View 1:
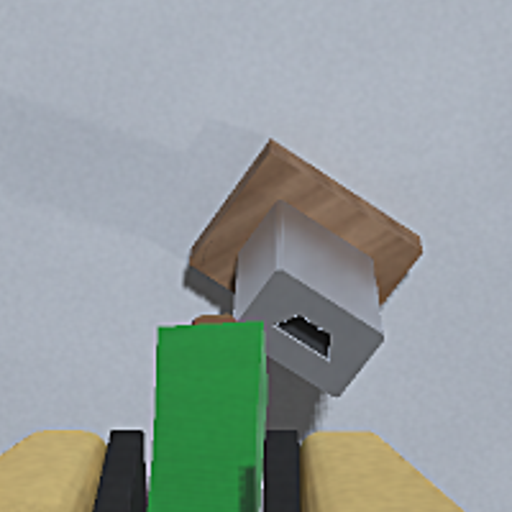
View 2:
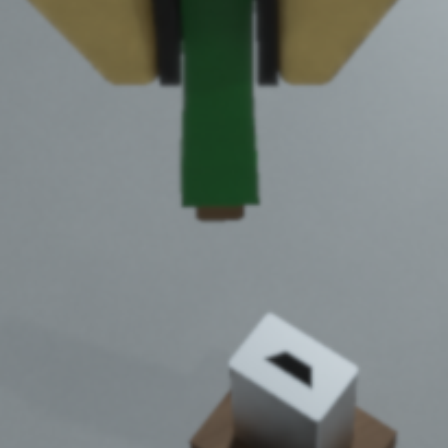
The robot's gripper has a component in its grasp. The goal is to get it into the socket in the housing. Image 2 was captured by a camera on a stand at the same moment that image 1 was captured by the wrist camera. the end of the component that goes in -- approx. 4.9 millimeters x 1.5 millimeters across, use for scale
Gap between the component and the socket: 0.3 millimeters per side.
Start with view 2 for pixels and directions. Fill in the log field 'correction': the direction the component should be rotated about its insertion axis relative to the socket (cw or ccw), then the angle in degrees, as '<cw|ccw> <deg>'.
cw 38

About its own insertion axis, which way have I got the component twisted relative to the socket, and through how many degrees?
Counterclockwise, through 38 degrees.

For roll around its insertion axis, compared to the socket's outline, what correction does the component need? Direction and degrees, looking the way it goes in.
Clockwise 38°

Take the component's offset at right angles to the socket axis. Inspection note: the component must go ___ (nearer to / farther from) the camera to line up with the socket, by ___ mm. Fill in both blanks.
Nearer to, 9 mm

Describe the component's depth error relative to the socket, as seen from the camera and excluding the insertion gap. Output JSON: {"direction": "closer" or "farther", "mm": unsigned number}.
{"direction": "farther", "mm": 9}

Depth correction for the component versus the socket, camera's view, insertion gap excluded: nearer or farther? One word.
nearer

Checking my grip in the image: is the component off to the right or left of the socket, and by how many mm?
Left, 7 mm
